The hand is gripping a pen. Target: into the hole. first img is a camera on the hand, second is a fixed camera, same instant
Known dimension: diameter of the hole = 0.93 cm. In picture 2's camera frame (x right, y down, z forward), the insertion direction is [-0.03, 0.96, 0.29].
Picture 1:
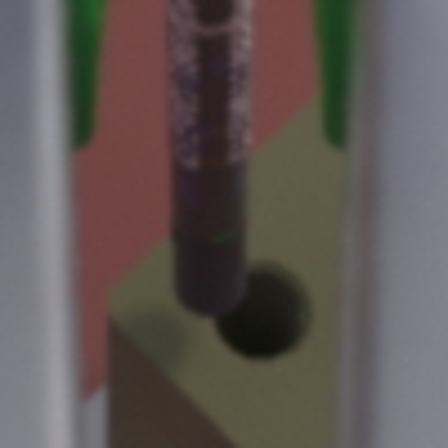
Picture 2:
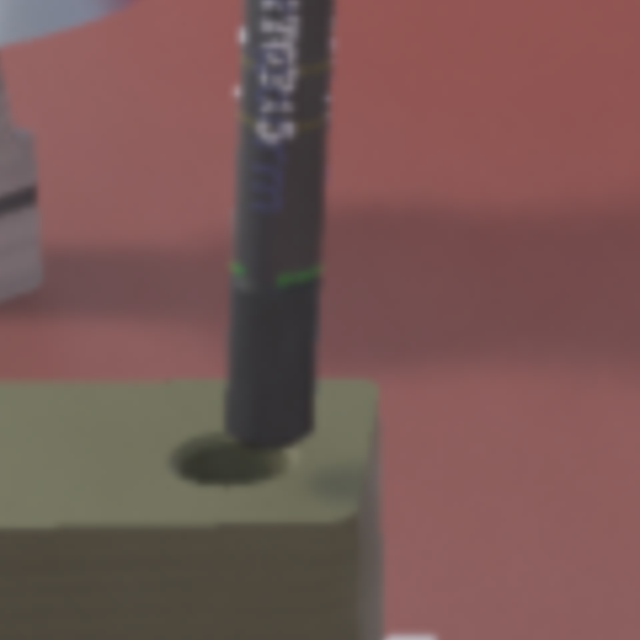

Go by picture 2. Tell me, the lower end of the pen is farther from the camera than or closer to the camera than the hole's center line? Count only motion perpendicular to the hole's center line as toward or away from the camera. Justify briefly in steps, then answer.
Picture 2: bottom at (268, 437), hole at (234, 457)
Picture 1: bottom at (209, 285), hole at (258, 310)
Let g be the gap along the axis, d the offset away from picture 2's camera, and s the offset to the right in picture 2
s ≈ 2.8 mm
In picture 2 it looks 1.4 mm out along the axis: 0.9 g + 0.43 d = 1.4
In picture 1 it looks -5.1 mm across the axis (right is positive): 0.86 d - 0.51 s = -5.1
Solving: g = 3.6 mm, d = -4.3 mm
Answer: closer
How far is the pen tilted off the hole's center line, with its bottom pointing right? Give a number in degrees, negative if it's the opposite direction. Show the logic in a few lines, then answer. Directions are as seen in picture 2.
Bottom at (268, 437)
30 mm back along its center line: (285, 90)
If it were straight, that would be at (257, 92)
The difference has a component of 27.6 px right
At about 12.85 px/mm, that's 27.6 / 12.85 = 2.1 mm
Its rear end leans asin(2.1 / 30) = 4° that way, so its bottom points left
Answer: -4
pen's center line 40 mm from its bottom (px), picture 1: (209, 49)
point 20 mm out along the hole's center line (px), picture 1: (269, 191)
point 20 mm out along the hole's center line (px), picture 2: (226, 233)
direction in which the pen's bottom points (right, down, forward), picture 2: [-0.10, 0.96, 0.26]
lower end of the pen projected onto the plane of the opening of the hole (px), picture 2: (269, 477)
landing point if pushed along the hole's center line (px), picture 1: (207, 306)
